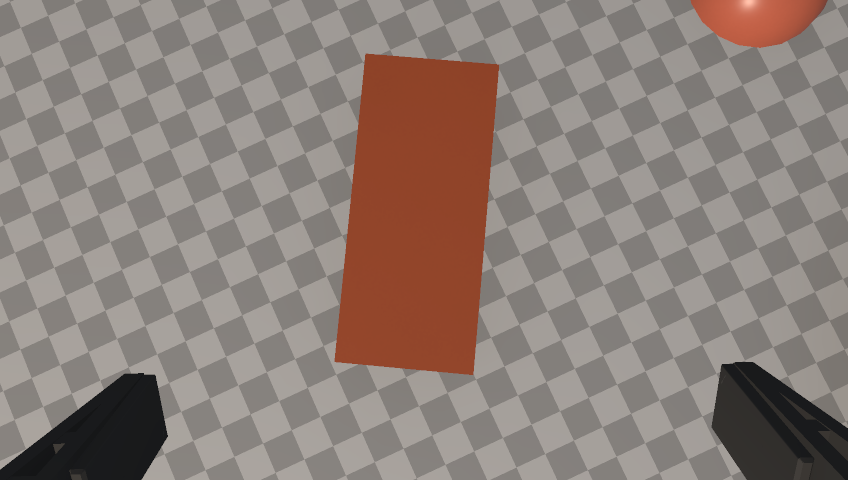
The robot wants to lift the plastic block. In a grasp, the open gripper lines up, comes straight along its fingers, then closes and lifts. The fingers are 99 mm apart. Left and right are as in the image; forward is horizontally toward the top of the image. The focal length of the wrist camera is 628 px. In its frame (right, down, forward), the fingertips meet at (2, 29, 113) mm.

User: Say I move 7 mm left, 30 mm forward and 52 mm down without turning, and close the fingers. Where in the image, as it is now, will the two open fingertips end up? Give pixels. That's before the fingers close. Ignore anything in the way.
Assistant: (222, 253) and (595, 245)

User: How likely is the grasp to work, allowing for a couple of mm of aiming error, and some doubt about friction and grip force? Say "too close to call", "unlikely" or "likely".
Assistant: unlikely
